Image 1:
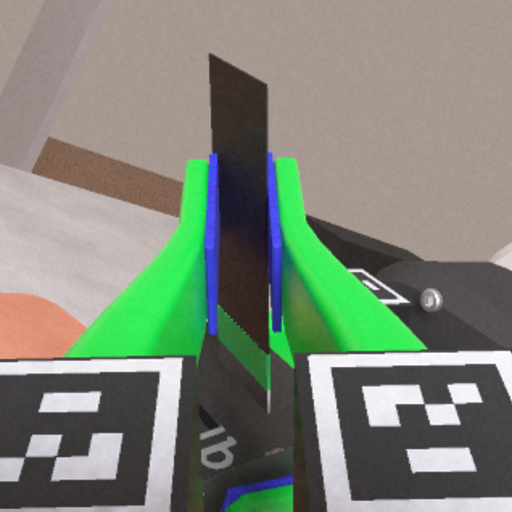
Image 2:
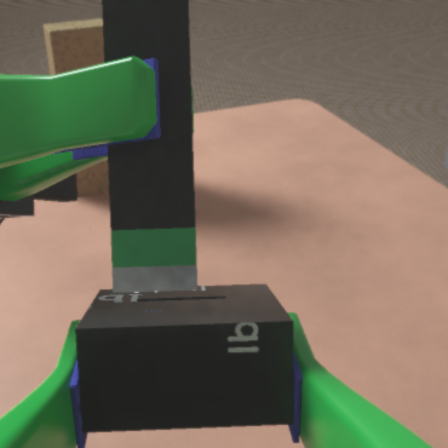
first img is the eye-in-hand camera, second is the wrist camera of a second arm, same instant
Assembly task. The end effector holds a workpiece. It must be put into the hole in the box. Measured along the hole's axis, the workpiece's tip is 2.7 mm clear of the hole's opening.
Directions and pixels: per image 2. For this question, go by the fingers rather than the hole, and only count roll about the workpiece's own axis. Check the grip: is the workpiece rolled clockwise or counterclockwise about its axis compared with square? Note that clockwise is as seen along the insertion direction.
Counterclockwise
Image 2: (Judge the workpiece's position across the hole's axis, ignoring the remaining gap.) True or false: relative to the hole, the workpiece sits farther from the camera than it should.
False
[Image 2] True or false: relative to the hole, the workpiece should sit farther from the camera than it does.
True
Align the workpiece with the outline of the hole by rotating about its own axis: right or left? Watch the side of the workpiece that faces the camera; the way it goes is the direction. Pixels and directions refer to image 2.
Right
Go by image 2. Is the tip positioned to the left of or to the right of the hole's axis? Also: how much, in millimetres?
4.3 mm left
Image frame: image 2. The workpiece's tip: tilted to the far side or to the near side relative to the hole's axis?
Near side
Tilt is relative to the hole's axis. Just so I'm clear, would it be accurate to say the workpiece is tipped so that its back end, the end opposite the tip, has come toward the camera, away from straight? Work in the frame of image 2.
No
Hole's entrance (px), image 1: x=188, y=396
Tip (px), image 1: x=243, y=385
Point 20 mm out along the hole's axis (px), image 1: x=201, y=275
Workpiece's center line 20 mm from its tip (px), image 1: x=241, y=267
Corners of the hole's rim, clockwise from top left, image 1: x=159, y=370, x=169, y=367, x=220, y=425, x=210, y=428
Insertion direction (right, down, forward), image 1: [-0.11, 0.94, 0.32]
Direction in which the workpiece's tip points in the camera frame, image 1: [0.02, 0.92, 0.40]
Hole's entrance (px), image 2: x=181, y=298
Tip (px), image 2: x=155, y=291
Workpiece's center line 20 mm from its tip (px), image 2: x=151, y=166
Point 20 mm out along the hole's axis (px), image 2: x=177, y=181
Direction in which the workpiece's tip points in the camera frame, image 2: [0.03, 1.00, 0.05]
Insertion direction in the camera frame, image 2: [0.03, 0.98, 0.19]
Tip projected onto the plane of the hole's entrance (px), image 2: x=156, y=307
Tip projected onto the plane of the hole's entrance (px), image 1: x=241, y=400
